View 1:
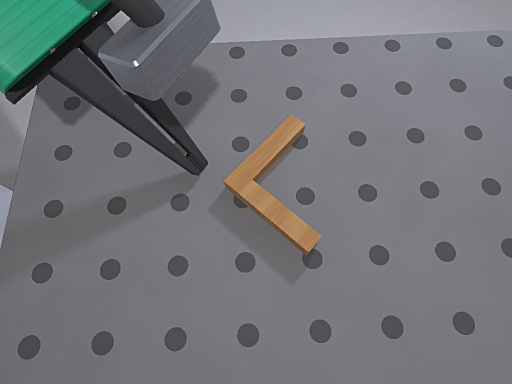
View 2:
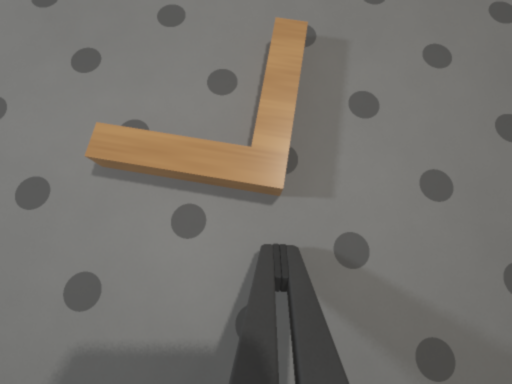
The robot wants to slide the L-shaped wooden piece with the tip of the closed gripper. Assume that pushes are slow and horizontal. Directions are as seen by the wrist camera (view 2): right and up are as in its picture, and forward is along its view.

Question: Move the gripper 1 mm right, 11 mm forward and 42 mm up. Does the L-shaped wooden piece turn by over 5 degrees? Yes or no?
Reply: Yes

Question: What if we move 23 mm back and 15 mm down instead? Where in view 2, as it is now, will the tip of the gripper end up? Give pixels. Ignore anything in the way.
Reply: [284, 312]

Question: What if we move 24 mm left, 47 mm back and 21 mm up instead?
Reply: [192, 204]

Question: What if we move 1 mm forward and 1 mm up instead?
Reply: [278, 248]

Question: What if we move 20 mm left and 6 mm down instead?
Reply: [229, 265]
